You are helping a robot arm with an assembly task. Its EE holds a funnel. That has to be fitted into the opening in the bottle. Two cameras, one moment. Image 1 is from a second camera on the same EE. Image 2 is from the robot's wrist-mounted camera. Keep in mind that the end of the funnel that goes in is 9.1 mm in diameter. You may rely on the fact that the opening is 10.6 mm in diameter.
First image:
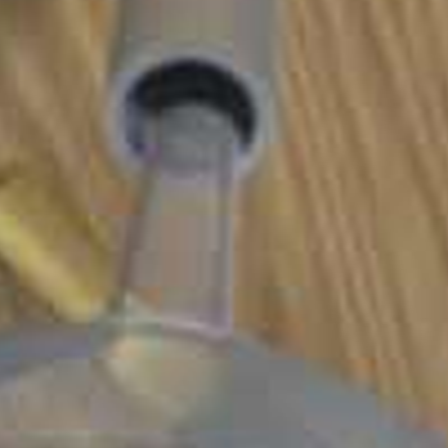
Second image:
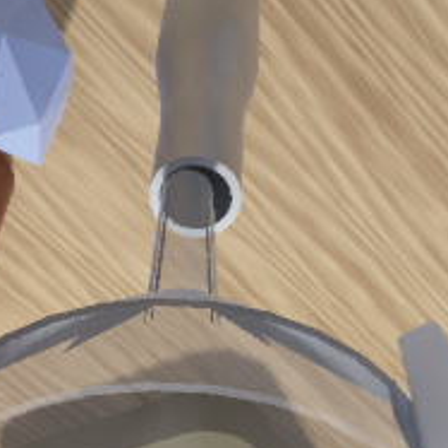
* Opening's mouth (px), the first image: x=188, y=118
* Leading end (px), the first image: x=192, y=146
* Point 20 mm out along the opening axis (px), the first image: x=179, y=261
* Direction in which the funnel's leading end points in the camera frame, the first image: [-0.01, -0.51, 0.86]
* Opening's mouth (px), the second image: x=195, y=198
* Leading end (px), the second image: x=187, y=192
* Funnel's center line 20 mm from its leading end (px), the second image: x=183, y=274
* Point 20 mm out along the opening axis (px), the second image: x=188, y=281
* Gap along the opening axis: 1 mm
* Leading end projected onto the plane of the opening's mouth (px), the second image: x=187, y=188
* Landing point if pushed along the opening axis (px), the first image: x=193, y=138
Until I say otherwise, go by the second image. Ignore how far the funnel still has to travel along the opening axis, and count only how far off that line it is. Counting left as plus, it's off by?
1 mm
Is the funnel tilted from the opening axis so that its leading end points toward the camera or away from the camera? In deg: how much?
1° away
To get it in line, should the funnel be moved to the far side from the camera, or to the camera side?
To the far side from the camera, 1 mm.
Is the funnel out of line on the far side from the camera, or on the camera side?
On the camera side, 1 mm.
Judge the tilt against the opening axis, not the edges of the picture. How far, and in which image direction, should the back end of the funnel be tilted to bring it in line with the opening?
2° to the left
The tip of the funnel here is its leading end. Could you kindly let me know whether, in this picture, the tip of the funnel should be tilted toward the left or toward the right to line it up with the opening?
The tip should be tilted toward the right.
